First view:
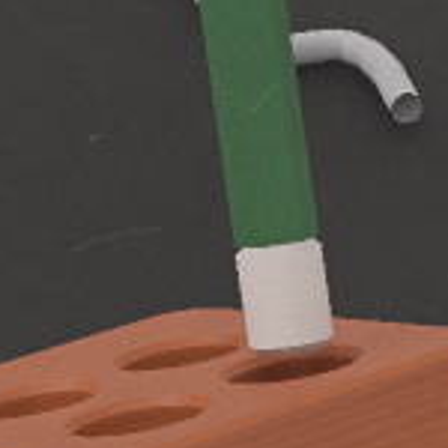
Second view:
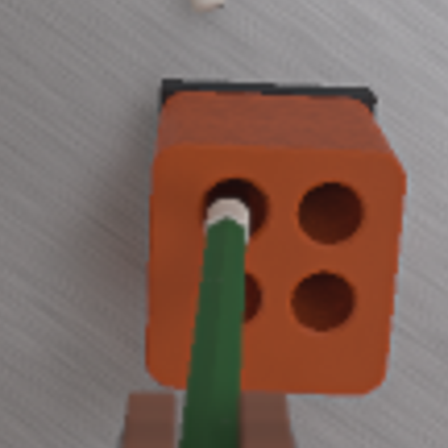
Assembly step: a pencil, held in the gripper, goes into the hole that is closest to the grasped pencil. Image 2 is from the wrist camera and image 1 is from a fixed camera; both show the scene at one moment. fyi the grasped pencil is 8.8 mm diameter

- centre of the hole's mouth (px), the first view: (290, 364)
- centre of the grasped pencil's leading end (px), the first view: (292, 349)
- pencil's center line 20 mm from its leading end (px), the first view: (265, 159)
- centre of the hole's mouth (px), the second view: (234, 211)
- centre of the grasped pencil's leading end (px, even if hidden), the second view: (228, 217)
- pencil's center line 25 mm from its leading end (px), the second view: (224, 263)
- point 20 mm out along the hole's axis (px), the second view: (237, 244)
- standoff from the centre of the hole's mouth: 1.2 mm
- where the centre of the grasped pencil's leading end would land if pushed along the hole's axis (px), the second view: (228, 215)
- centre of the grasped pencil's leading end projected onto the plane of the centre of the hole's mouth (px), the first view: (294, 360)

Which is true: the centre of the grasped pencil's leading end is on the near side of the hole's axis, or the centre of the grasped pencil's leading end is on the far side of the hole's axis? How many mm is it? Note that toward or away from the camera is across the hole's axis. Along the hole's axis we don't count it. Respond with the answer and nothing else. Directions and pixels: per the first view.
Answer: 1.5 mm to the far side

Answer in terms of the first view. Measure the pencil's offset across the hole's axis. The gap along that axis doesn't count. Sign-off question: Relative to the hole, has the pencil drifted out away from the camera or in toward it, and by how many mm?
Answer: Out away from the camera, 1.5 mm

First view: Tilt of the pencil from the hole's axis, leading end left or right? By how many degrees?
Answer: 1.4° left

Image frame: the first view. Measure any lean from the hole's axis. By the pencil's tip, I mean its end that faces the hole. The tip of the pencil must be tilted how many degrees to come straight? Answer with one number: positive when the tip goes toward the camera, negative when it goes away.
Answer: -2.5°

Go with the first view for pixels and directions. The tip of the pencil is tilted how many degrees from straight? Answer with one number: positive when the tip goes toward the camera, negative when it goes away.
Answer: +2.5°
